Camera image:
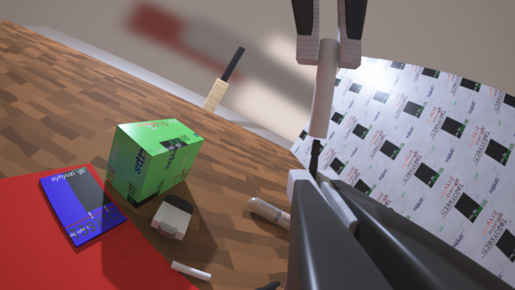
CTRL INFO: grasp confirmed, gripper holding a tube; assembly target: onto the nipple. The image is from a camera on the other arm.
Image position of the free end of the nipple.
[316, 140]
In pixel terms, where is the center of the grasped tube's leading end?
[316, 136]
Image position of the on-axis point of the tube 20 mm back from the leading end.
[323, 92]
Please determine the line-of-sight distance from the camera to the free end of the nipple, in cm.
9.1 cm
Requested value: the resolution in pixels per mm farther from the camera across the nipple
0.4
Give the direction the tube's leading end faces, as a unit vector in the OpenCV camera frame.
[-0.13, 0.97, 0.20]
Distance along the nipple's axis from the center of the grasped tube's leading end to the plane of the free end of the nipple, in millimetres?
1 mm
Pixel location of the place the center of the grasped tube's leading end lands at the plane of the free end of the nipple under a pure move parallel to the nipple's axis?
[316, 139]
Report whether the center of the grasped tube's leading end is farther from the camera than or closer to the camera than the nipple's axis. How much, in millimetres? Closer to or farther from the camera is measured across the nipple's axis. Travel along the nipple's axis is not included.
Unclear from this view: somewhere between 5 mm closer and 6 mm farther. A closer look or another angle would help.
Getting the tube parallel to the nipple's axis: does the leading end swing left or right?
Right
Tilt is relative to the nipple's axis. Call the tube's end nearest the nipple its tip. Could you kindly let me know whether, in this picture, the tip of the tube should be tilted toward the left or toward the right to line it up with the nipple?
The tip should be tilted toward the right.
